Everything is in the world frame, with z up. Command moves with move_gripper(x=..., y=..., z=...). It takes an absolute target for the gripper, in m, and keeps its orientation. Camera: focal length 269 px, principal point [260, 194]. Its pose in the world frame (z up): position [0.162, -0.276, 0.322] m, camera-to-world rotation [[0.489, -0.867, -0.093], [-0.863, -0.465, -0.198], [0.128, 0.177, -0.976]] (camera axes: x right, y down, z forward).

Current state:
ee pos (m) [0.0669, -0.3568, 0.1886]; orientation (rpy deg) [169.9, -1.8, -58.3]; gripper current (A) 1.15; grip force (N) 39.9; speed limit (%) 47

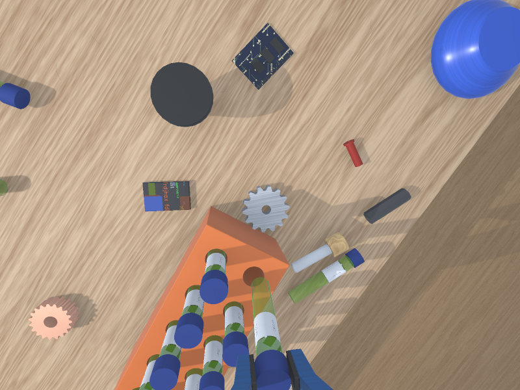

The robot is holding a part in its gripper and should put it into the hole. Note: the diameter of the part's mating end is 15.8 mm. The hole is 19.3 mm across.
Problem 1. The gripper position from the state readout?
[0.0669, -0.3568, 0.1886]

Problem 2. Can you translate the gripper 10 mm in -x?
move_gripper(x=0.0569, y=-0.3568, z=0.1886)
